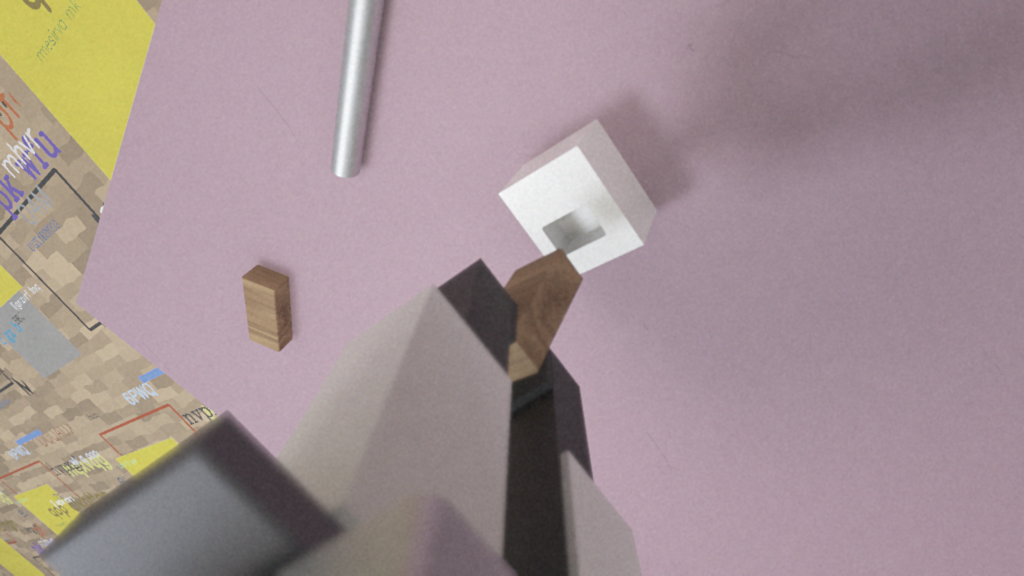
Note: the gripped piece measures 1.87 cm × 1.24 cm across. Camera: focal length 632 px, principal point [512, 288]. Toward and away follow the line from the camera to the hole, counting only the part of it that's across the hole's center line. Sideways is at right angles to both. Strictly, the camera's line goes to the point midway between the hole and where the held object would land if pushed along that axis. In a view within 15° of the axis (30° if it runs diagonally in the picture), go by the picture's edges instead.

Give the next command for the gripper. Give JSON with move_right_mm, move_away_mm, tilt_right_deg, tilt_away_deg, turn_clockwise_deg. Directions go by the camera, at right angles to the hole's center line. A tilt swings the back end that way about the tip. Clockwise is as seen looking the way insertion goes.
{"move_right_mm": -0.1, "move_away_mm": 0.1, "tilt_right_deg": 0, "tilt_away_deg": 0, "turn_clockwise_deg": 0}
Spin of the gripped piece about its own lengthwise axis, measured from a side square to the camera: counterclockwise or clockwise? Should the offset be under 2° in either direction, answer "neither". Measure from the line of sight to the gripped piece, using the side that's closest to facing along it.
Clockwise
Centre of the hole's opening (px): [573, 231]
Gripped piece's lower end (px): [548, 275]
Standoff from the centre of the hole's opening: 28.2 mm
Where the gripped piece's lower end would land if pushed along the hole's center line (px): [573, 231]
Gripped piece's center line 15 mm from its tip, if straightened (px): [532, 303]
